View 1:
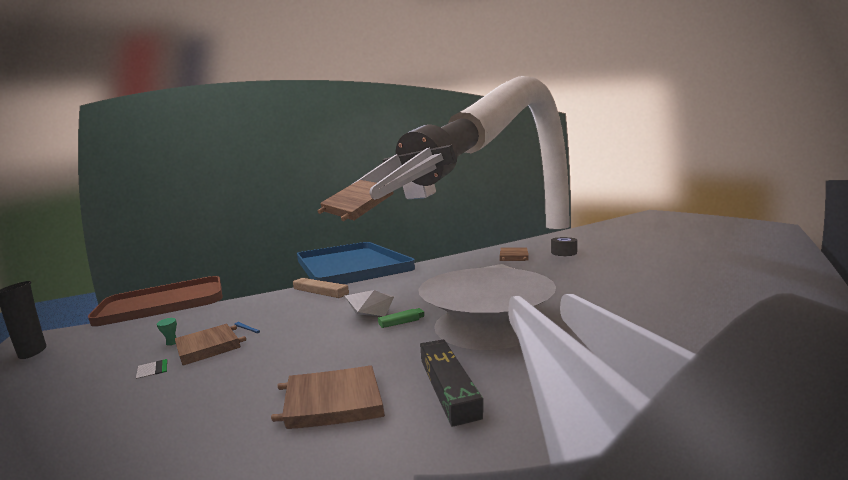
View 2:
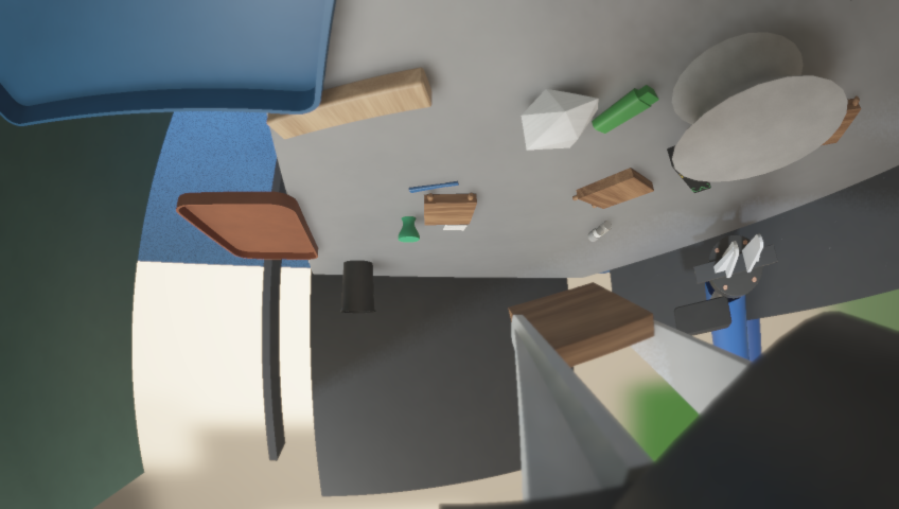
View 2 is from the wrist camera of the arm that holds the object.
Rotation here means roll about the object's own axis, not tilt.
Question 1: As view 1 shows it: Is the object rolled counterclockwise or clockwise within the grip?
clockwise
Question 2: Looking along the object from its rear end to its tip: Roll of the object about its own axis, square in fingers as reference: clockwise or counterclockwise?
counterclockwise
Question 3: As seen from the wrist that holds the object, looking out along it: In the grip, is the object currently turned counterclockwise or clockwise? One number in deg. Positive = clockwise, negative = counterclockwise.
-15
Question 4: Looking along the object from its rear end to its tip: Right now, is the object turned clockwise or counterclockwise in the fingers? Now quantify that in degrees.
counterclockwise, 15 degrees
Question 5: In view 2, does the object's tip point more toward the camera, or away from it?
away
